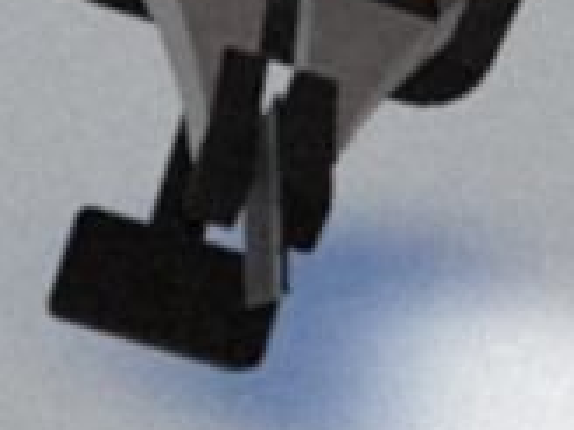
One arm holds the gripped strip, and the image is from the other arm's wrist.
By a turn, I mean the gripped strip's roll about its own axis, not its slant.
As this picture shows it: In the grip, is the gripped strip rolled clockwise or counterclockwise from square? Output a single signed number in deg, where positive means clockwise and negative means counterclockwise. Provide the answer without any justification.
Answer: -19

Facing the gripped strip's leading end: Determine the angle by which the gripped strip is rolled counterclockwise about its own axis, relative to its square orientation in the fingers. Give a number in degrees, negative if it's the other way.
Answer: +19

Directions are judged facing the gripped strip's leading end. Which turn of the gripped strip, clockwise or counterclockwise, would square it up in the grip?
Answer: clockwise

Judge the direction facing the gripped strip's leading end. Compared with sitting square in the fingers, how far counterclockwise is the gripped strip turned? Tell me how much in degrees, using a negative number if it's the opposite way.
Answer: +19
